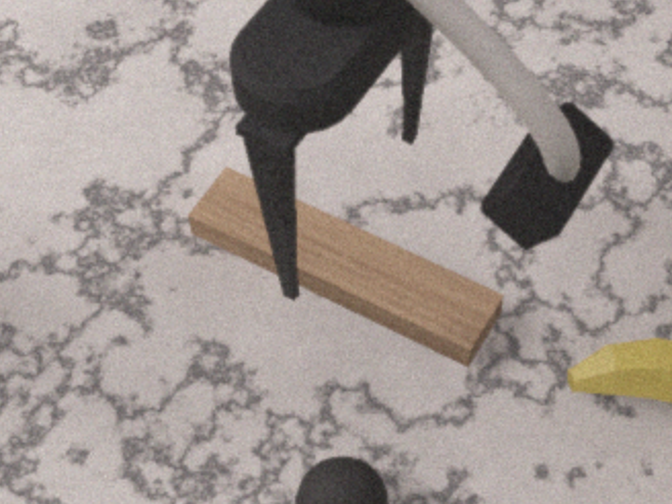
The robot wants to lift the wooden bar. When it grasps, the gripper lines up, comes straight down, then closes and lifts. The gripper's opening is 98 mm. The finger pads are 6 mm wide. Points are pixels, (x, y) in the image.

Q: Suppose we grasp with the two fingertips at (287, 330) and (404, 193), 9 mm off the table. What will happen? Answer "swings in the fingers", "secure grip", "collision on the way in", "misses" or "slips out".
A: secure grip
